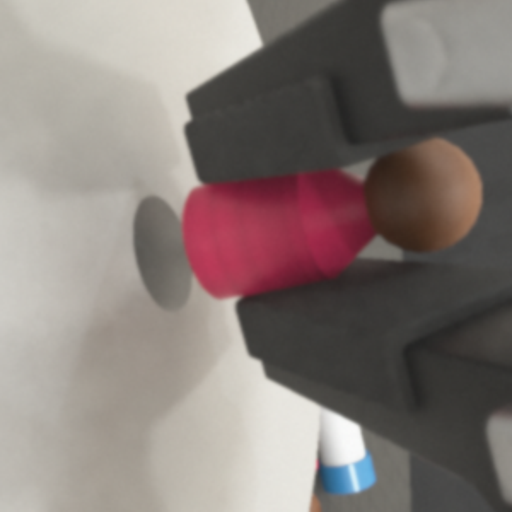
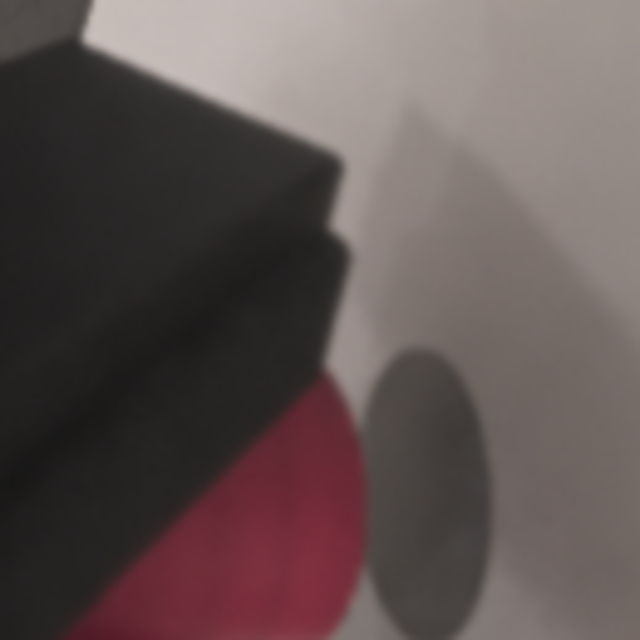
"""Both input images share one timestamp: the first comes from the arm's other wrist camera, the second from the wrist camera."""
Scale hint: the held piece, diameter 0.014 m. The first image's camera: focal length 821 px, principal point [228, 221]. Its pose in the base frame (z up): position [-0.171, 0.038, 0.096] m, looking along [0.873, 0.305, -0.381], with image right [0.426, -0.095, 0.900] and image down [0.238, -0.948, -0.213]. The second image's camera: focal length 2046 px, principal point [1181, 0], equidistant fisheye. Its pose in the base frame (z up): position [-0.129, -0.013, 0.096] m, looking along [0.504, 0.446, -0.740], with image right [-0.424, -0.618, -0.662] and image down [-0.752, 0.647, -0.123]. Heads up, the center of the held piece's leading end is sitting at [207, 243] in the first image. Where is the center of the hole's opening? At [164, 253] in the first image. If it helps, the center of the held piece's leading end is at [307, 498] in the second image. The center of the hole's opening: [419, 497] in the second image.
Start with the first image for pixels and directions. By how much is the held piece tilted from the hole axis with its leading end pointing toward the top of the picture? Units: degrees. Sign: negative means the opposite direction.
0
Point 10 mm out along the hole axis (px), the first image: [238, 236]
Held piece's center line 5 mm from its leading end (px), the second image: [210, 498]
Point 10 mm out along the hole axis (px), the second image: [229, 498]
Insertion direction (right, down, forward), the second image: [0.66, 0.12, 0.74]
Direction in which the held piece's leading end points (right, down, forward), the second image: [0.66, 0.12, 0.74]
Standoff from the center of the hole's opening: 6.0 mm
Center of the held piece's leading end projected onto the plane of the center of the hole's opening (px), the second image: [419, 497]
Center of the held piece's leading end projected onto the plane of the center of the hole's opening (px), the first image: [164, 253]
